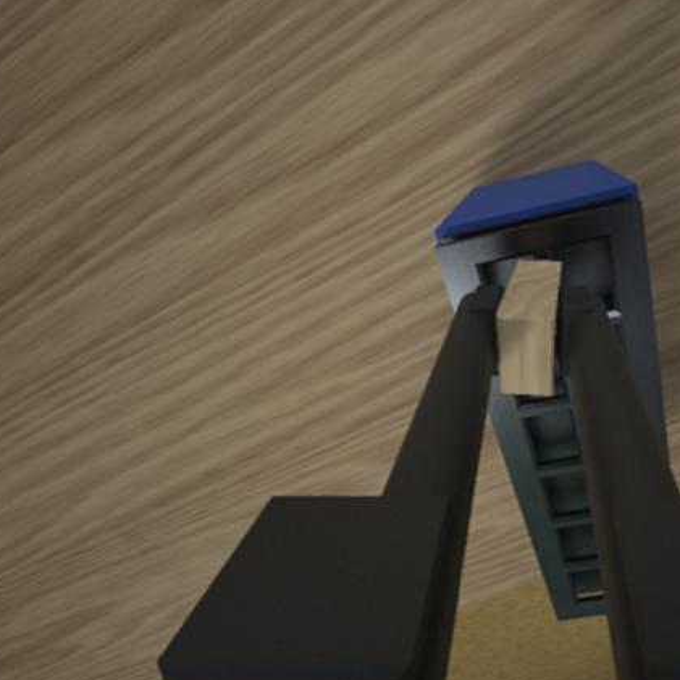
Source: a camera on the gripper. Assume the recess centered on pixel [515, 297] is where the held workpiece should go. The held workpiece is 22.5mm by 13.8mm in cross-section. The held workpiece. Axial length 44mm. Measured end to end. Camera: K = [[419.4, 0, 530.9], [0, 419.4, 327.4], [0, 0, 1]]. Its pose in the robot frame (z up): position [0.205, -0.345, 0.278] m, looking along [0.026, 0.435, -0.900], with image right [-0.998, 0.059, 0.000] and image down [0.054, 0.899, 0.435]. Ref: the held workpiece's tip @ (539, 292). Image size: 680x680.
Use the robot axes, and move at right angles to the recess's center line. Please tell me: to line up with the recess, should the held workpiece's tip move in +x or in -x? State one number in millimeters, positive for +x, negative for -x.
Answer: 8.7
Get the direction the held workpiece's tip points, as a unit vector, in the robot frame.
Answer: [-0.10, -0.01, -1.00]
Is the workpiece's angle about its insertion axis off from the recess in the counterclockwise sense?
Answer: No.
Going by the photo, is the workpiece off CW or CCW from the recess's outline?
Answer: It's off 13° CW.
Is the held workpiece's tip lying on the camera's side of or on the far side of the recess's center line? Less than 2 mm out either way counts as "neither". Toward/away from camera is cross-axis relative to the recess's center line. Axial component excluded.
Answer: Camera's side
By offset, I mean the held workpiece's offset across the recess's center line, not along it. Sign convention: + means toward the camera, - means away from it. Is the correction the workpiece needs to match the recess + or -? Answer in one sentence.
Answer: The correction is -.
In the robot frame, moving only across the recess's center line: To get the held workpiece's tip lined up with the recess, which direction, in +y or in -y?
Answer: +y
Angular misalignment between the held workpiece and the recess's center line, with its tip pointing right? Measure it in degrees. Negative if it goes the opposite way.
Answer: 6
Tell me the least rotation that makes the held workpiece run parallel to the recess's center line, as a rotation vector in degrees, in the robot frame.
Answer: [0, -6, 0]
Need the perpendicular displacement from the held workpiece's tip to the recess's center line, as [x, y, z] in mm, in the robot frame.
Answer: [8.7, 4.7, 0.0]
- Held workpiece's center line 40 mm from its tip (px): (526, 351)
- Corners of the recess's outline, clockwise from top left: (480, 267), (532, 255), (548, 326), (500, 335)
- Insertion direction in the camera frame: [0.00, -0.44, 0.90]
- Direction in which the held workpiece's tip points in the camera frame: [0.10, -0.44, 0.89]
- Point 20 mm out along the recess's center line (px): (513, 320)
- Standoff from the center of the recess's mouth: 8.3 mm
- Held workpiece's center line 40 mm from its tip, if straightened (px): (542, 349)
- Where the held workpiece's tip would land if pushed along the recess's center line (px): (539, 284)
